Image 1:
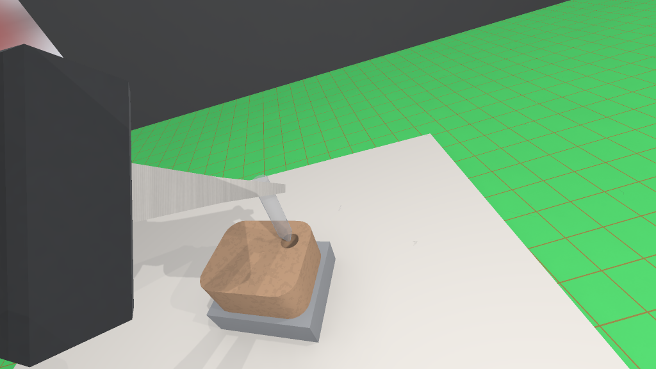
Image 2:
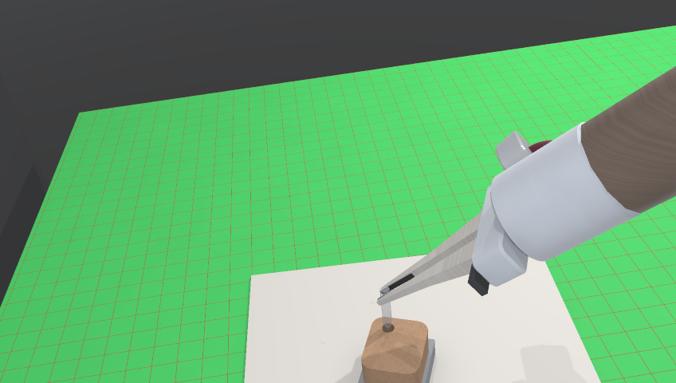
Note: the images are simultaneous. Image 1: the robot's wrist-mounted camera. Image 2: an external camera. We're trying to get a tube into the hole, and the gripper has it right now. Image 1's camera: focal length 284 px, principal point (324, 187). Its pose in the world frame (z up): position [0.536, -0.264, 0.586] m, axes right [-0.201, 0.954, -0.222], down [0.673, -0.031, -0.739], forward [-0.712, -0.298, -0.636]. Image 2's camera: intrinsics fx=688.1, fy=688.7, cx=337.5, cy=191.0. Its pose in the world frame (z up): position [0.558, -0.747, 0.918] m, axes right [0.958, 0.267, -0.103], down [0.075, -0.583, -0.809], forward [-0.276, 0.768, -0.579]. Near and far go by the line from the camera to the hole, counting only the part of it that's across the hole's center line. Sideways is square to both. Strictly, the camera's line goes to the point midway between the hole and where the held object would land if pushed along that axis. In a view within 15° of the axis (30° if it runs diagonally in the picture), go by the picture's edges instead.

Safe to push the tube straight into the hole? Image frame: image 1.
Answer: Yes. It's lined up and straight, so slide it straight in.
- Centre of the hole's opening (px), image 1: (289, 240)
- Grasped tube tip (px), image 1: (288, 240)
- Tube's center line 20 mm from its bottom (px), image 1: (277, 217)
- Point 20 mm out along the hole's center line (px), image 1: (278, 217)
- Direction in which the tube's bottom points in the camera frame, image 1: [0.22, 0.74, 0.64]
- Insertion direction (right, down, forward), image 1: [0.22, 0.74, 0.64]
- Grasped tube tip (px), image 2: (387, 327)
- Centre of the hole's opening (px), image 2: (388, 327)
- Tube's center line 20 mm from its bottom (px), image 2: (386, 312)
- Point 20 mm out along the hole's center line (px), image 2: (386, 311)
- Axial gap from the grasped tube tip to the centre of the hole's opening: 0.2 mm
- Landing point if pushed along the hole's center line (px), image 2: (387, 328)
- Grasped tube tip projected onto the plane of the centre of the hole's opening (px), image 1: (288, 240)
